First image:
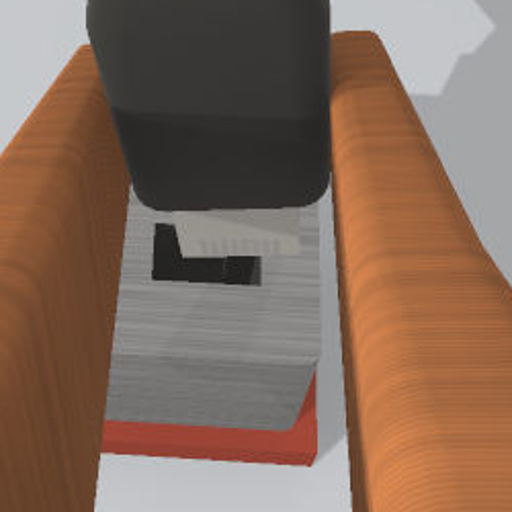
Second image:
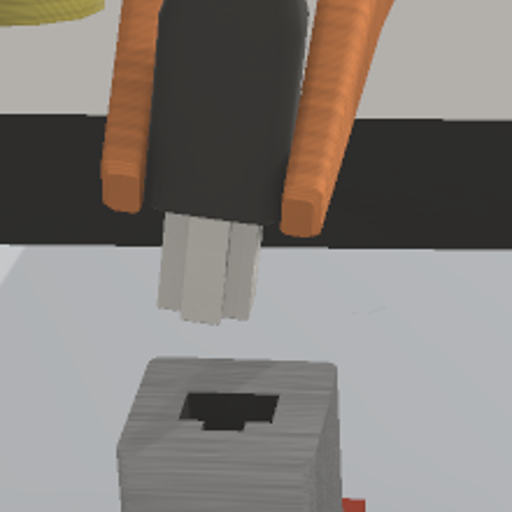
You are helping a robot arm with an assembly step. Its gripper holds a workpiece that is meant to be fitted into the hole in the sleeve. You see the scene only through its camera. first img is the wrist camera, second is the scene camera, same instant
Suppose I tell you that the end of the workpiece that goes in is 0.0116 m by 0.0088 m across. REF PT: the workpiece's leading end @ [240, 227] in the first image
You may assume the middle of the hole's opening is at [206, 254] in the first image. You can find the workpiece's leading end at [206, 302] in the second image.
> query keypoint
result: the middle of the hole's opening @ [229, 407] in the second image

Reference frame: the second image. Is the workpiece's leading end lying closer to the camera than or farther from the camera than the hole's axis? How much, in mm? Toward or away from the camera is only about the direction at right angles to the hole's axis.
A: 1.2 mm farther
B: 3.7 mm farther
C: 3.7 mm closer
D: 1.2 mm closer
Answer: B
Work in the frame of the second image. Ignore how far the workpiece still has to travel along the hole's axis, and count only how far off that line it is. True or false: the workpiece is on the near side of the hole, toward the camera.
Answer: False
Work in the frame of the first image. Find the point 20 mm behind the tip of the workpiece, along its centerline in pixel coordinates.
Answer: [226, 125]
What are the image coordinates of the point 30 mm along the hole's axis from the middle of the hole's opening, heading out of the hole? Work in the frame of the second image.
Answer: [216, 199]
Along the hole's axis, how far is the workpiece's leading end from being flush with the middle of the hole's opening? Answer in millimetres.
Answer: 13.5 mm
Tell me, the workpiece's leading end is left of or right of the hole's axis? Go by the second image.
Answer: Left
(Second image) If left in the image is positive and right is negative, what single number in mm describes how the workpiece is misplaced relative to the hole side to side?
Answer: +2.1 mm
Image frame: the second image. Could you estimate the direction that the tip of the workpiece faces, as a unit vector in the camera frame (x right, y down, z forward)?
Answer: [-0.15, 0.88, 0.45]
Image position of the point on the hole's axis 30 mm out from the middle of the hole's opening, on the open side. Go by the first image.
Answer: [224, 111]
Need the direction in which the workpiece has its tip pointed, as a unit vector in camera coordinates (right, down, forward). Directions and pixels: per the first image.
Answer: [0.14, 0.51, 0.85]
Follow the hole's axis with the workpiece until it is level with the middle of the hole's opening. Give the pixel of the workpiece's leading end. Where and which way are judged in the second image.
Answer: [212, 393]
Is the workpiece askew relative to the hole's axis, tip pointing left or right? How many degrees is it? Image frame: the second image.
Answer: 8° left
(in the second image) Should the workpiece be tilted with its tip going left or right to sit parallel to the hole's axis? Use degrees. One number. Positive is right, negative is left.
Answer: +8
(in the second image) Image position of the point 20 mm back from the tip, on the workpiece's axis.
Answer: [220, 163]
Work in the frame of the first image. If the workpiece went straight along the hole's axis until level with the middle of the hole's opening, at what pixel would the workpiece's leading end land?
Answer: [231, 282]
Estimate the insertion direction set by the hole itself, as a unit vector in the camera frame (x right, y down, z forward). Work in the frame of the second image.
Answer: [-0.01, 0.89, 0.46]
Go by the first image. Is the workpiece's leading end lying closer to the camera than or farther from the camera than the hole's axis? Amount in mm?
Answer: 2.9 mm closer
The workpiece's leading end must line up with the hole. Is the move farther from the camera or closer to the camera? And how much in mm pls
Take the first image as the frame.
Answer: 2.9 mm farther
